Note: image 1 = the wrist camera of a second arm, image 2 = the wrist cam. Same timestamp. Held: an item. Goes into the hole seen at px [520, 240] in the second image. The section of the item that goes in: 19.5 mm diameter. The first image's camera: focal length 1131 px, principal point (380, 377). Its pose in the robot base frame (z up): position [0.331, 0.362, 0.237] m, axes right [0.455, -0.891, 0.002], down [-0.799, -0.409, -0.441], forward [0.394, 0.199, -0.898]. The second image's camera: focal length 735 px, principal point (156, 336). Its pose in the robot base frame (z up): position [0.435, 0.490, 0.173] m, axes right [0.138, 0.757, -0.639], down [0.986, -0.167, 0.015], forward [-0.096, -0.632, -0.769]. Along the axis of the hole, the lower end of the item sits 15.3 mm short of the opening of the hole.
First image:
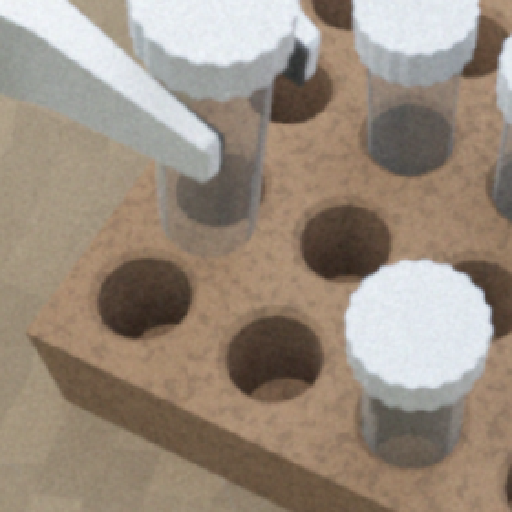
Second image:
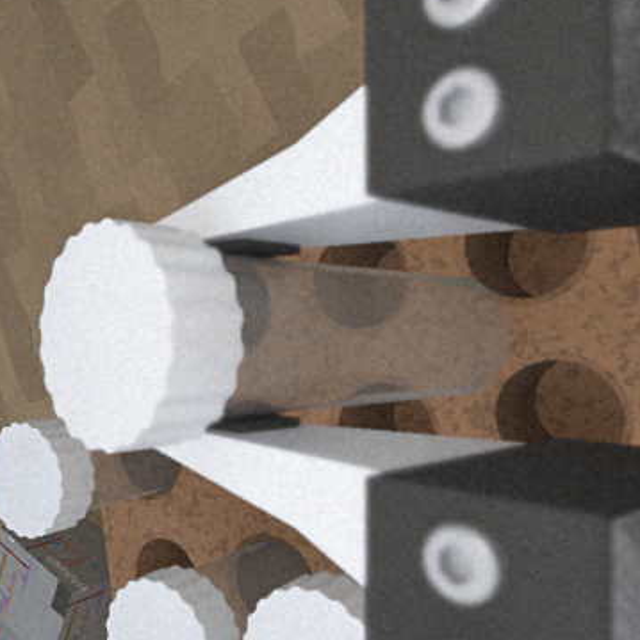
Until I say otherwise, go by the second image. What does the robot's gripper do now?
Tilt the item's tail end 11 degrees right, pivoting on its tip. Move the item 6 mm right and 17 mm up in the image. Then push it straight in.
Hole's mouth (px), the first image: (143, 294)
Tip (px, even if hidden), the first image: (208, 215)
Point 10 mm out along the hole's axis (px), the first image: (134, 269)
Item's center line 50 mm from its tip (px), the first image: (212, 73)
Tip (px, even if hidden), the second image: (454, 336)
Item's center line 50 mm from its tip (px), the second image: (238, 336)
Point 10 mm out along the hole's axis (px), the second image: (505, 235)
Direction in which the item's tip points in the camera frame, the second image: [0.78, 0.00, 0.63]
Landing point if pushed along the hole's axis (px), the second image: (481, 334)
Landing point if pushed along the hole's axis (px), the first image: (218, 256)
